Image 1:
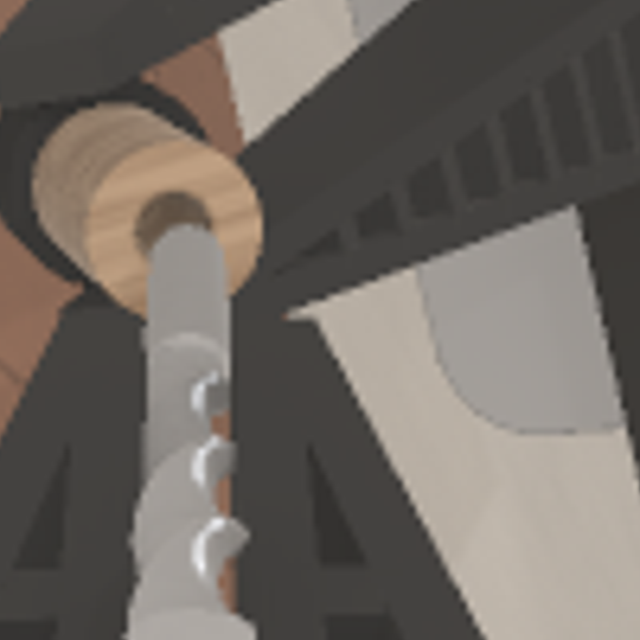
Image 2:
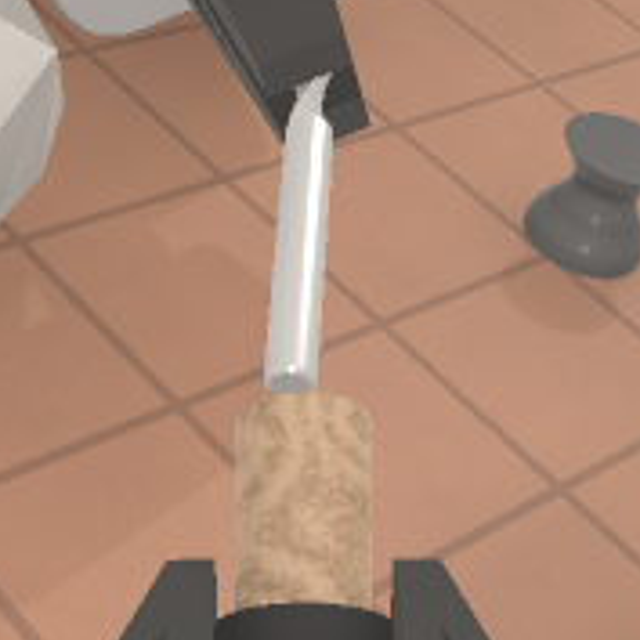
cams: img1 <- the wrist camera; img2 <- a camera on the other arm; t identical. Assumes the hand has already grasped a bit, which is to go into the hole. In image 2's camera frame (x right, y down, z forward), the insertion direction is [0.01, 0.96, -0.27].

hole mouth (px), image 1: (174, 231)
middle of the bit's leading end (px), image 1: (187, 260)
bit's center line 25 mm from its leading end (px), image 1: (188, 373)
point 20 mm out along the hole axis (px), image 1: (275, 307)
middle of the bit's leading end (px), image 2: (289, 386)
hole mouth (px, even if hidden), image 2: (303, 419)
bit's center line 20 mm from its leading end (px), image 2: (305, 186)
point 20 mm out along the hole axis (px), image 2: (303, 178)
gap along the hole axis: 2.8 mm
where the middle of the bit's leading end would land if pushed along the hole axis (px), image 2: (289, 421)
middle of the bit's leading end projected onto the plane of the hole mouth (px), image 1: (175, 251)

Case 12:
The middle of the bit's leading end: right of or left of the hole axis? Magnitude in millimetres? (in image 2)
1.0 mm left

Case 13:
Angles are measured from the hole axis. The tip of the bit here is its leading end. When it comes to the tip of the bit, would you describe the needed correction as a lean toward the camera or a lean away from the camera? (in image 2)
Away

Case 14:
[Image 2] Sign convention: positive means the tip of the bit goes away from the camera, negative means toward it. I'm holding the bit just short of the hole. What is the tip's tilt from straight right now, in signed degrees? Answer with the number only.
-13.1

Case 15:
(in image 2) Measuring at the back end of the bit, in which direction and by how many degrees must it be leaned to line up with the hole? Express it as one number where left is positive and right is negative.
+3.5°

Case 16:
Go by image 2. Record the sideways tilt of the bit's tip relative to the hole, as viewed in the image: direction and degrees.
Left, 3.5°
